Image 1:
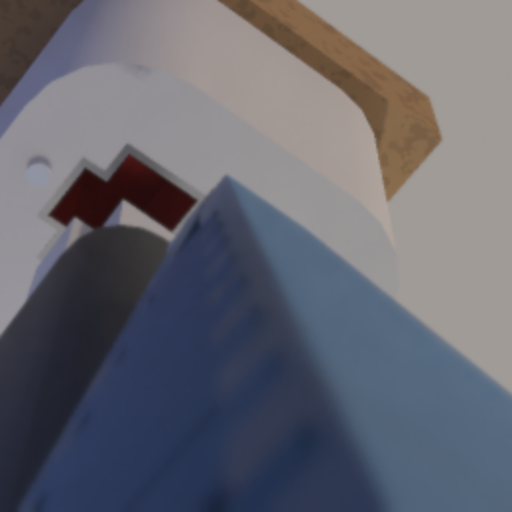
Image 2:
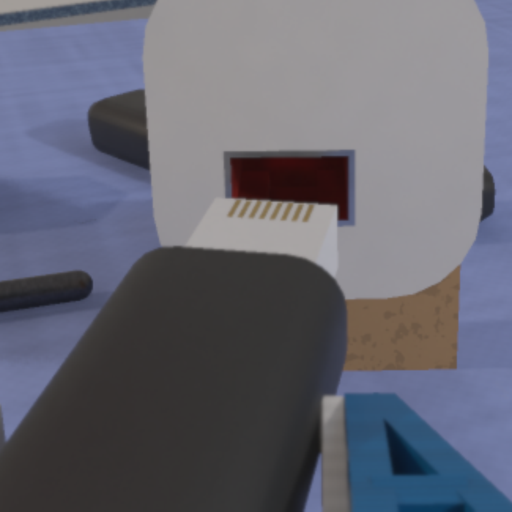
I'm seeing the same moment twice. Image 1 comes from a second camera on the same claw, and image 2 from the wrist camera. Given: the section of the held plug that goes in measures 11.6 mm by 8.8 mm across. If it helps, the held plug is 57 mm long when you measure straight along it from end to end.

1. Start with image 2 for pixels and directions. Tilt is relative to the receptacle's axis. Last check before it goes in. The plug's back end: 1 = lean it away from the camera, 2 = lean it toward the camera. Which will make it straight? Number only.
2
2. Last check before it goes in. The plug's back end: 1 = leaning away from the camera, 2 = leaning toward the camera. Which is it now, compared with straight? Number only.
1
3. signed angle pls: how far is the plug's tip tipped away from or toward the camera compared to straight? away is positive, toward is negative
-4°
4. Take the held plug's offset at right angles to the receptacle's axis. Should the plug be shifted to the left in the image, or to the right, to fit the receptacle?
It should be shifted to the right.
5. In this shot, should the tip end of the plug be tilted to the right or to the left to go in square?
It should be tilted to the left.
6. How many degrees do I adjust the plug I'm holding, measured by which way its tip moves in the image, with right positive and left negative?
-11°
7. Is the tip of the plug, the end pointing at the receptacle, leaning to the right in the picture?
Yes
